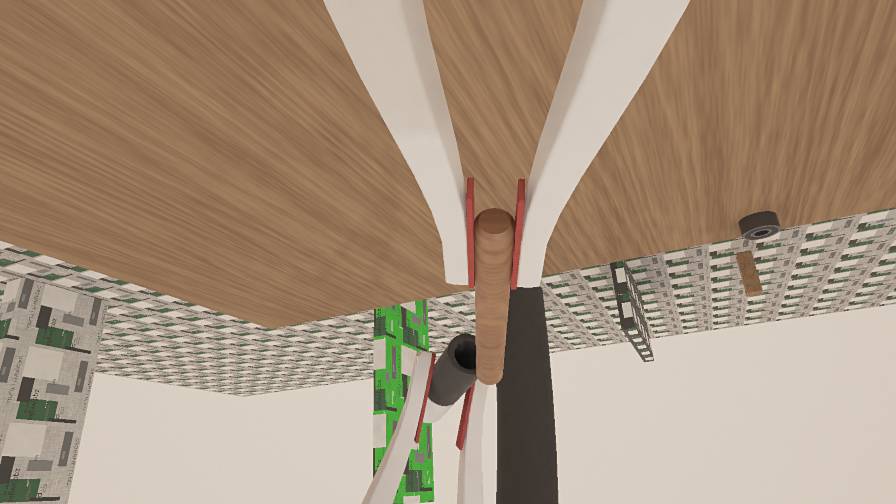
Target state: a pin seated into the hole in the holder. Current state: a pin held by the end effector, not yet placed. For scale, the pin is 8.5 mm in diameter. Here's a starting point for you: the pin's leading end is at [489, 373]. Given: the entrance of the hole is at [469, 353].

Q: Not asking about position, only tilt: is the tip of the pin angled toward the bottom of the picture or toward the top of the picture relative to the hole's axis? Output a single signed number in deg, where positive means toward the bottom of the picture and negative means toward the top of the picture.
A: 1.4

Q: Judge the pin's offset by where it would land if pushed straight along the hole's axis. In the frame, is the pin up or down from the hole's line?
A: It's down from the line in the frame.

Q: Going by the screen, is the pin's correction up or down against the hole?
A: The correction is up on the screen.

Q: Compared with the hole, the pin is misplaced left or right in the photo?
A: Right

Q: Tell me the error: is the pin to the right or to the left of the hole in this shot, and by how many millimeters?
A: To the right, 5.5 millimeters

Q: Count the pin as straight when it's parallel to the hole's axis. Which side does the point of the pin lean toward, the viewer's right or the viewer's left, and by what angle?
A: The viewer's right, 18.8°

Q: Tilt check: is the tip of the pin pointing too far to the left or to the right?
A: right
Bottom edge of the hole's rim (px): [469, 368]
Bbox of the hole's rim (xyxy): [455, 339, 483, 368]
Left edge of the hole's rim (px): [455, 352]
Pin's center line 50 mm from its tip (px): [492, 295]
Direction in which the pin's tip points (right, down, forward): [0.05, 0.57, 0.82]
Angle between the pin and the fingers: 0.0°
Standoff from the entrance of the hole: 3.3 mm
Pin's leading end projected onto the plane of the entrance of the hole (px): [486, 377]
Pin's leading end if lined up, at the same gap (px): [472, 350]
